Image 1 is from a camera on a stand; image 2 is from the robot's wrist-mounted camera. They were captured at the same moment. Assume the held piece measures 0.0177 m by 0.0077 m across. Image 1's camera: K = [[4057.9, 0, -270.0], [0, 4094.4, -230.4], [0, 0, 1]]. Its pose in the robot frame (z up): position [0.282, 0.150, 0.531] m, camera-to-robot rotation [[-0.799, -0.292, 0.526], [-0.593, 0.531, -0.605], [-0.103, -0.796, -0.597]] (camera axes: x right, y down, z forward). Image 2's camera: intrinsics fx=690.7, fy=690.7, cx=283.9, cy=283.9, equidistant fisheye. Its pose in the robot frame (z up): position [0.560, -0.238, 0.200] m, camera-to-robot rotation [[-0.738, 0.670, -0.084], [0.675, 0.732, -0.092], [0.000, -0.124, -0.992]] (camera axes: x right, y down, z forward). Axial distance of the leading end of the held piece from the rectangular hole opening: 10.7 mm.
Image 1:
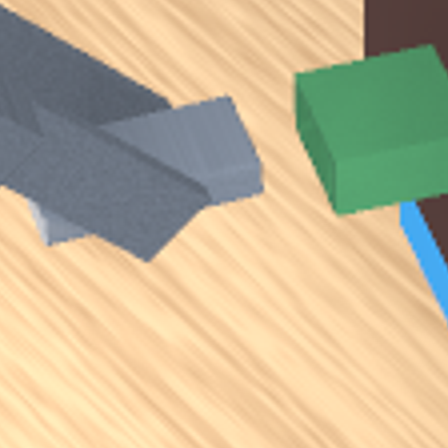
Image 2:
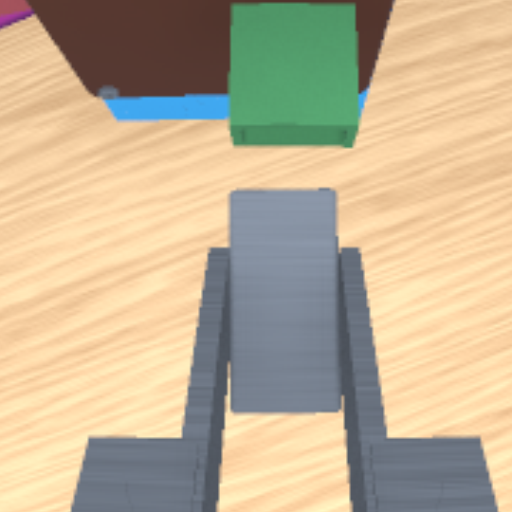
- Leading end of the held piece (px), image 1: (246, 144)
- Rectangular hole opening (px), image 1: (314, 144)
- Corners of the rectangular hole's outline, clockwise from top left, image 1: (297, 89), (331, 163), (332, 200), (298, 127)
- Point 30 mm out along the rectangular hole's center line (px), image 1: (133, 183)
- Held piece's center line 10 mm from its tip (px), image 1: (186, 158)
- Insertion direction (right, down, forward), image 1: [0.98, -0.19, 0.09]
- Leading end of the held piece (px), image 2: (282, 193)
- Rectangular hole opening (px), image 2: (293, 136)
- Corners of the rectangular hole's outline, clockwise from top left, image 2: (240, 128), (347, 128), (343, 143), (242, 143)
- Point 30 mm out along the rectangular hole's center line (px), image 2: (294, 309)
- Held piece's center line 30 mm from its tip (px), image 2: (285, 374)
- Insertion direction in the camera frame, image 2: [0.00, -0.99, 0.12]
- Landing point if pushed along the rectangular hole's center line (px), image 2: (282, 133)
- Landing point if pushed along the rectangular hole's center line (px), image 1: (311, 130)

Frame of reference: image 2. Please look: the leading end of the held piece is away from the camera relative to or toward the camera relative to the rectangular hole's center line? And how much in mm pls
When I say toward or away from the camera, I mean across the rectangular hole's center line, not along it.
Toward, 1.5 mm

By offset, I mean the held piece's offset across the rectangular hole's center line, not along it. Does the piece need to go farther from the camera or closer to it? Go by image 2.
Farther from the camera, by 1.5 mm.

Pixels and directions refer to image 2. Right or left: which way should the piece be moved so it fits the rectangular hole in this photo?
right

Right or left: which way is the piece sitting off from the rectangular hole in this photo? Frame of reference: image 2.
left
